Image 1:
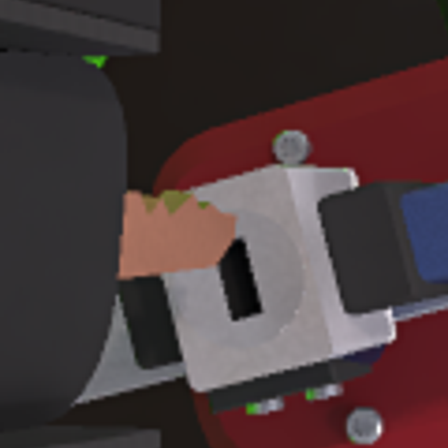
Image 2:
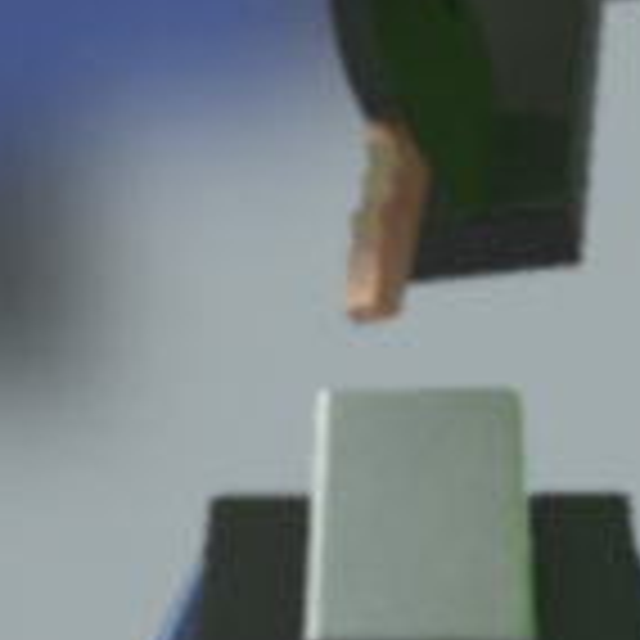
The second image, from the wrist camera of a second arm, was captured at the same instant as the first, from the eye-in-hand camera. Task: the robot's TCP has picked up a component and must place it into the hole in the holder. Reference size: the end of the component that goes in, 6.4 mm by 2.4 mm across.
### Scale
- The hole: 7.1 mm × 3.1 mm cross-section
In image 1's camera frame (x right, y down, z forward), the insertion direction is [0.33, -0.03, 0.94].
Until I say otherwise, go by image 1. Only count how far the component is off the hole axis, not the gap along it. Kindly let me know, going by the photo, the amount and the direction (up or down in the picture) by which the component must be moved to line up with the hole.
Down, 4.8 mm

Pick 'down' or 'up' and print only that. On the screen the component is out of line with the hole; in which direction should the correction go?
down

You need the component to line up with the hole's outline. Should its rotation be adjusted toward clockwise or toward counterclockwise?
It should be adjusted toward counterclockwise.

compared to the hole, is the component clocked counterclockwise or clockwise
clockwise

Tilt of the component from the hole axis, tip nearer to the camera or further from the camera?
nearer

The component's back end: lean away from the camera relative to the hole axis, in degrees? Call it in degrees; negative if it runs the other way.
+7

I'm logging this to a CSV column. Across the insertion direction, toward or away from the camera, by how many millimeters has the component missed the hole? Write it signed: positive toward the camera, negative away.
3.3

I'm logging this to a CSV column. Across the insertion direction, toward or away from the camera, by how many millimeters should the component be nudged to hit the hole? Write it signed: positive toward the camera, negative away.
-3.3

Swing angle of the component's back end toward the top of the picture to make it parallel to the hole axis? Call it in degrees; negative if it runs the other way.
+1
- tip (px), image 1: (222, 224)
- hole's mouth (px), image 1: (237, 279)
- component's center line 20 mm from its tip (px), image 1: (100, 234)
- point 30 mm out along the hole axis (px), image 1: (107, 295)
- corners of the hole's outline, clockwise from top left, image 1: (212, 245), (243, 236), (263, 313), (231, 321)
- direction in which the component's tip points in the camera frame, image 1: [0.45, -0.05, 0.89]
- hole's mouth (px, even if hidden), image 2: (420, 477)
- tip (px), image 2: (363, 314)
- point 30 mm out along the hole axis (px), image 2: (420, 204)
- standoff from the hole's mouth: 12.5 mm
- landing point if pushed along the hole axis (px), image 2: (359, 438)
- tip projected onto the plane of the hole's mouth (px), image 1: (269, 222)
